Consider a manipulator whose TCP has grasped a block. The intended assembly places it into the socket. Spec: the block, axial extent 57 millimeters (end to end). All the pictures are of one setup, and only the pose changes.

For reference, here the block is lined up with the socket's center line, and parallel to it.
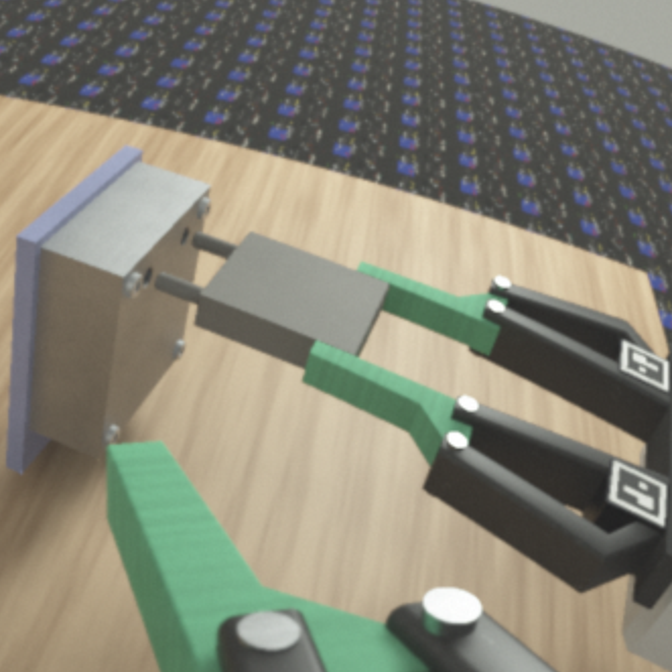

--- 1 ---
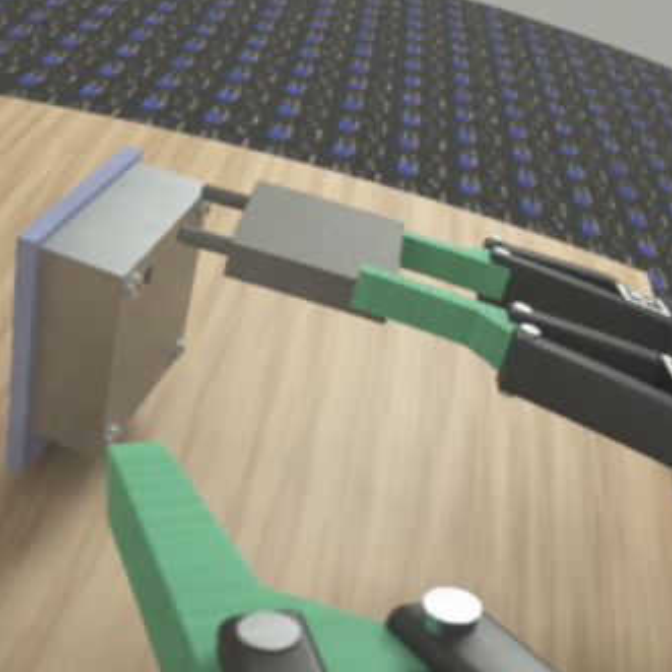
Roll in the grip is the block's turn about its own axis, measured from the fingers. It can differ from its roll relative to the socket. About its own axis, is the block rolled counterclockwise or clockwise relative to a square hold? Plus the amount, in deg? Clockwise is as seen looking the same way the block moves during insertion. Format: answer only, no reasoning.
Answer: 13 degrees counterclockwise
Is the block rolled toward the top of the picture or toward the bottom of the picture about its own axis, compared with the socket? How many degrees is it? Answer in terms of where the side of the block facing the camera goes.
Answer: 1 degree up
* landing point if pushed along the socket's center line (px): [175, 205]

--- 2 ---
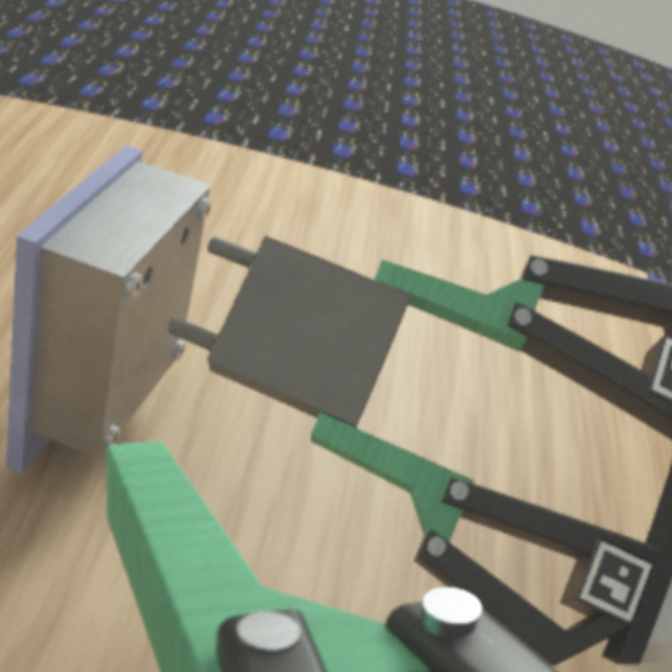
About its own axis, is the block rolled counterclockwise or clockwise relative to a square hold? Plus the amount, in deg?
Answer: 2 degrees clockwise
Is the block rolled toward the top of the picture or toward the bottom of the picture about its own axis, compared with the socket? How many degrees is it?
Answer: 36 degrees down
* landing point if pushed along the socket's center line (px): [159, 271]

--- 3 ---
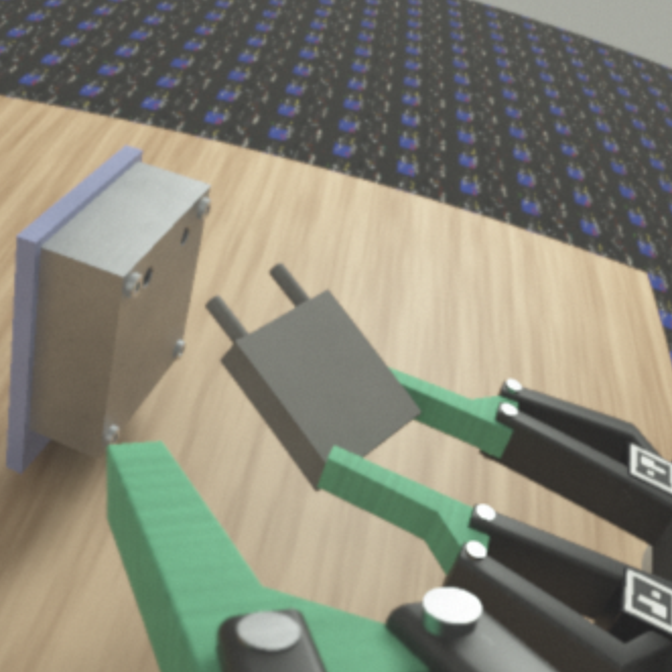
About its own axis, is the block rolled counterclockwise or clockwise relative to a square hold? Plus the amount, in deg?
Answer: 17 degrees counterclockwise
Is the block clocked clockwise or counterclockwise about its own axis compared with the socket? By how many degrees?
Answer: 8 degrees counterclockwise
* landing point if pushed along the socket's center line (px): [167, 254]
